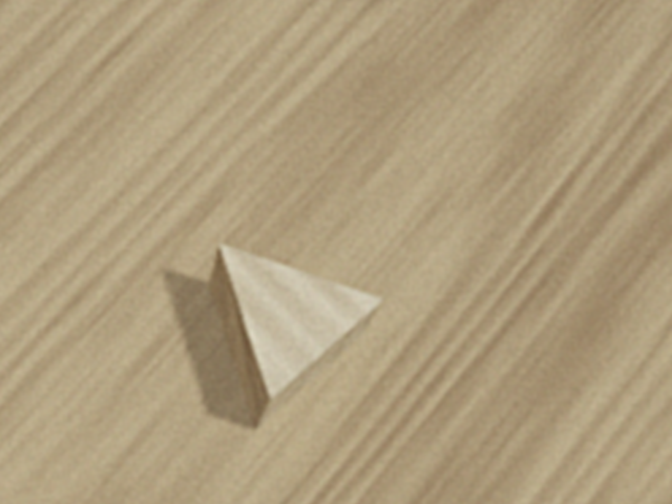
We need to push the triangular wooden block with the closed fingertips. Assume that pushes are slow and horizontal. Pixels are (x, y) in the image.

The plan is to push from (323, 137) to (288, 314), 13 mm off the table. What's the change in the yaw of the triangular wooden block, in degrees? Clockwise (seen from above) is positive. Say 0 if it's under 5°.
0
